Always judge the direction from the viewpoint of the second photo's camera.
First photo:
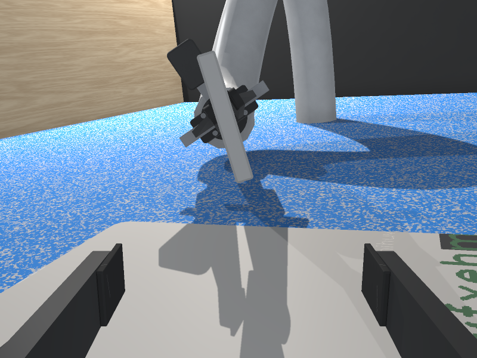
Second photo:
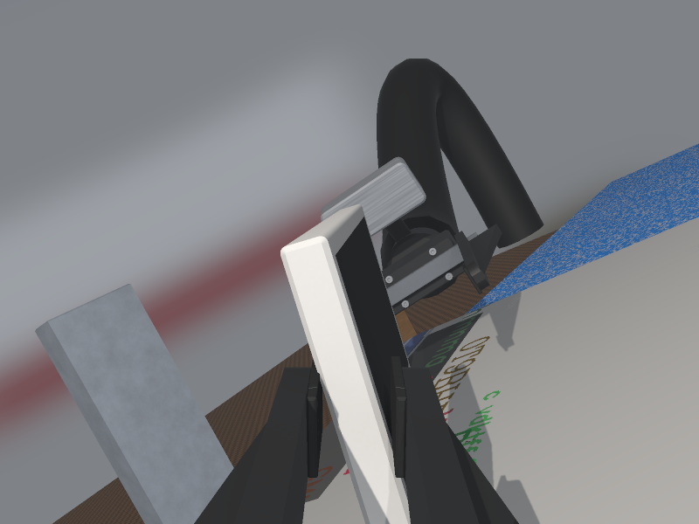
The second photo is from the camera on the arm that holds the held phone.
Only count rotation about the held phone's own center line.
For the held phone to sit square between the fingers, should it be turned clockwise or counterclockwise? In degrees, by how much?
clockwise, 17 degrees
